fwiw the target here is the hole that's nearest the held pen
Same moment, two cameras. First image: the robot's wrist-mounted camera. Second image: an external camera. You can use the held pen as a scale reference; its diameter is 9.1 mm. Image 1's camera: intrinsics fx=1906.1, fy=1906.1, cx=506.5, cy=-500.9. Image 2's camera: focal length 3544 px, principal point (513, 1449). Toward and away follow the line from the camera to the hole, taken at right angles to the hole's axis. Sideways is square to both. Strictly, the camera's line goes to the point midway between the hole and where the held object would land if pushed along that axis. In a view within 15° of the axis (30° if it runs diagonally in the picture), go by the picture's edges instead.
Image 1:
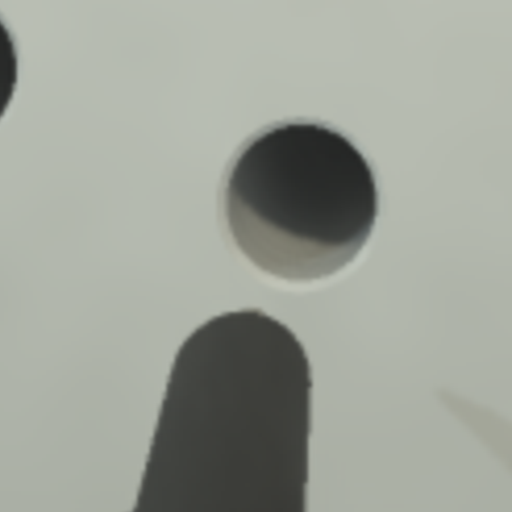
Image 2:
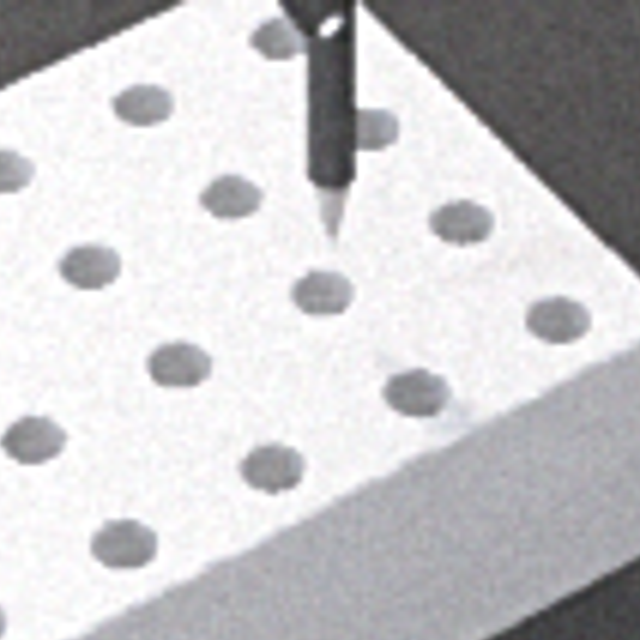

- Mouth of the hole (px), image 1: (300, 204)
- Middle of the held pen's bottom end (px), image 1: (251, 309)
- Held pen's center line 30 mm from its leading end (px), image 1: (228, 464)
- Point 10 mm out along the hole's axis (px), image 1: (284, 237)
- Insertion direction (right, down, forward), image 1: [0.01, 0.12, 0.99]
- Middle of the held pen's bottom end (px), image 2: (331, 252)
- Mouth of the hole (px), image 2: (323, 290)
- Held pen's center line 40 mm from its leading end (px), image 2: (330, 55)
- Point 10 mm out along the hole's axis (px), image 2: (319, 248)
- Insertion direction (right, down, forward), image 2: [0.02, 0.48, 0.87]
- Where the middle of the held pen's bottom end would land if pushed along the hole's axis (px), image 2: (336, 306)
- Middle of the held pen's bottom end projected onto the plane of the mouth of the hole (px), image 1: (275, 261)
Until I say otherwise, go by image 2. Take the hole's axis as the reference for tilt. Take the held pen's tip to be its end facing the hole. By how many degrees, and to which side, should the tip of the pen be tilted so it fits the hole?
4° to the right
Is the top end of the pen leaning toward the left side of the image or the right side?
Right side
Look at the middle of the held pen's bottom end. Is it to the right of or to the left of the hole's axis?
Right
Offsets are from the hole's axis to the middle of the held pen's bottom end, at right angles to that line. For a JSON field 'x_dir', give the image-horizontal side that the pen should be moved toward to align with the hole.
left
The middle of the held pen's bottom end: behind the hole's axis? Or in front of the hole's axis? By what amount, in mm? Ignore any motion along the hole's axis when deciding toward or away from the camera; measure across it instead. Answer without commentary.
In front, 4.3 mm
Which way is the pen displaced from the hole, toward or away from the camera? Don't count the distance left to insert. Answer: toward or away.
toward
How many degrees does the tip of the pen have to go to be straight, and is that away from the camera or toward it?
4°, away from the camera
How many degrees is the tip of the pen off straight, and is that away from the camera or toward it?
4°, toward the camera
